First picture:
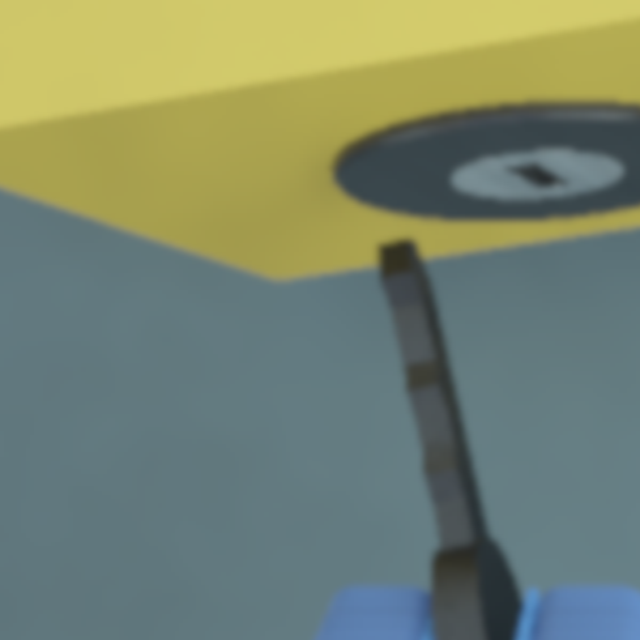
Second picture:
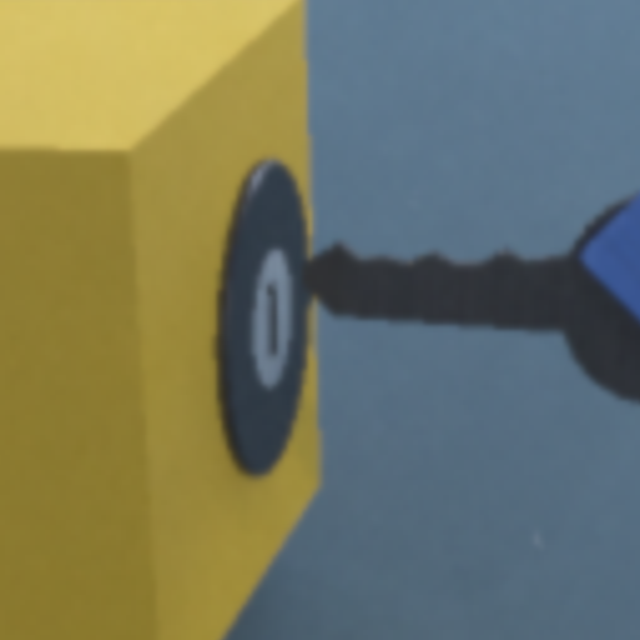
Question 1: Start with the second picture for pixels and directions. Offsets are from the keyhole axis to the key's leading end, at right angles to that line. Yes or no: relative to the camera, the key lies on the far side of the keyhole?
No
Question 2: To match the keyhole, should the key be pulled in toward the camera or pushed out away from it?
Pushed out
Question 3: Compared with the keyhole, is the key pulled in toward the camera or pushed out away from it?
Pulled in
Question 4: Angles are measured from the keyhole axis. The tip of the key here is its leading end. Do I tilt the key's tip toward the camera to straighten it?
No.
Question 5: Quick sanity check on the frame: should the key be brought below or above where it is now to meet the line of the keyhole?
Below
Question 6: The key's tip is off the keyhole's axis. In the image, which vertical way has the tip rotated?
Up
